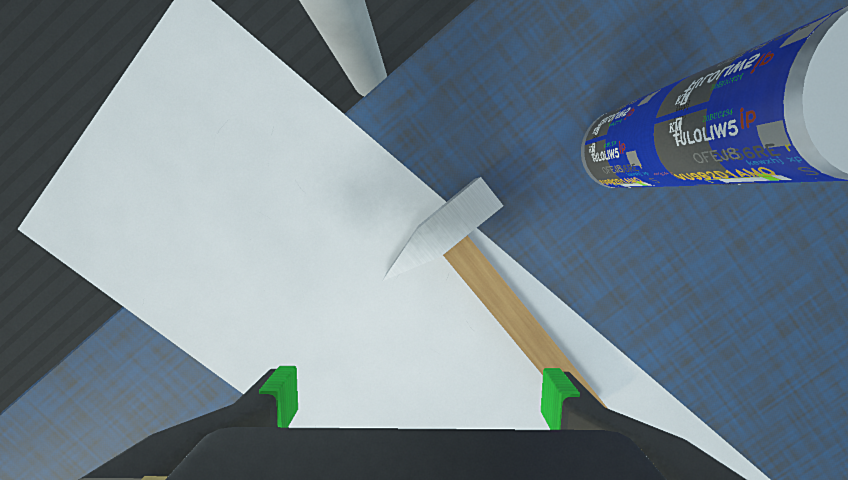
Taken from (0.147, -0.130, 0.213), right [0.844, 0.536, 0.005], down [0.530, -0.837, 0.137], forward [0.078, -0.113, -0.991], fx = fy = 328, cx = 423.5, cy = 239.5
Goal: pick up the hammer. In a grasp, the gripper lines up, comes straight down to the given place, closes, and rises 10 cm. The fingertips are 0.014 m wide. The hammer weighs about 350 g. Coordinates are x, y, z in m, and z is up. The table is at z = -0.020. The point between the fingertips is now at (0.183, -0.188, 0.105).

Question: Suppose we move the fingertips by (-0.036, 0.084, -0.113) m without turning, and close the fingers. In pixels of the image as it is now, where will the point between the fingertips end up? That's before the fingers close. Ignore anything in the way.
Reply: (443, 160)

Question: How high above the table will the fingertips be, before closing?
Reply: 0.012 m

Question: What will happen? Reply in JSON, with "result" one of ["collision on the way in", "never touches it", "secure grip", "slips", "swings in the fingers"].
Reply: {"result": "never touches it"}

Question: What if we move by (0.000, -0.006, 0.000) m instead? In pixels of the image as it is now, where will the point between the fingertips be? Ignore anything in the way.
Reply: (411, 401)

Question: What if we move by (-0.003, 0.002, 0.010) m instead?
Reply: (414, 398)

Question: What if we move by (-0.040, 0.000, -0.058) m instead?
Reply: (355, 285)

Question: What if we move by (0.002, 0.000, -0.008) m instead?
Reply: (423, 378)

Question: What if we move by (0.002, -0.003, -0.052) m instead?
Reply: (421, 336)

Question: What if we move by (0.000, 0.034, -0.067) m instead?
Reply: (454, 267)

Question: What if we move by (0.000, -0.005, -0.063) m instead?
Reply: (415, 328)

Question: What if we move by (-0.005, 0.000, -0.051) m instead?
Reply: (412, 325)
